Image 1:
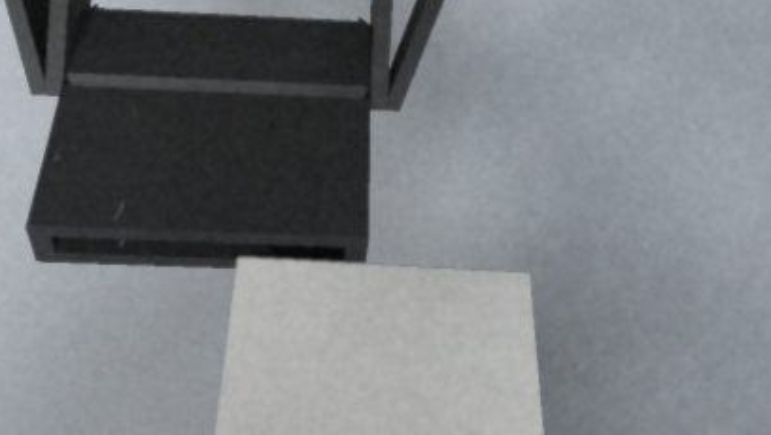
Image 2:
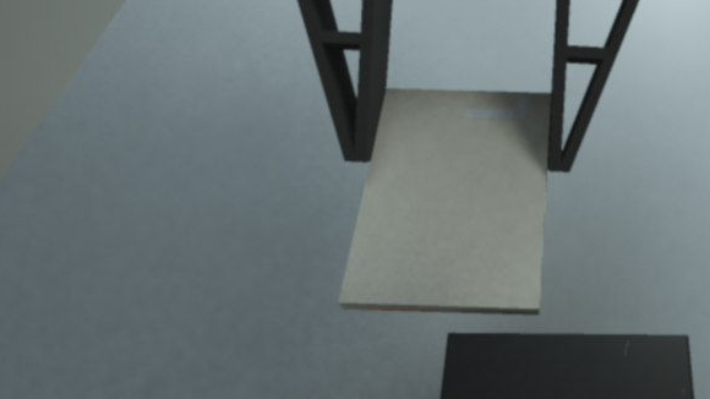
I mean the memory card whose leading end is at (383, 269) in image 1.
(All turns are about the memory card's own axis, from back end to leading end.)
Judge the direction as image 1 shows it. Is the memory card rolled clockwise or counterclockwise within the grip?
Clockwise
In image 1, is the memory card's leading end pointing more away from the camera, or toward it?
Away
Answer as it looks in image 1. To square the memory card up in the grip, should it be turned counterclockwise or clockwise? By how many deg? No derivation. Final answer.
Counterclockwise, 4.2°
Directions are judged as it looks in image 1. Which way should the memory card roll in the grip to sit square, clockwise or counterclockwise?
Counterclockwise
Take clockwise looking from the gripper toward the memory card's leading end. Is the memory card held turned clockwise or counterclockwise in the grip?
Clockwise
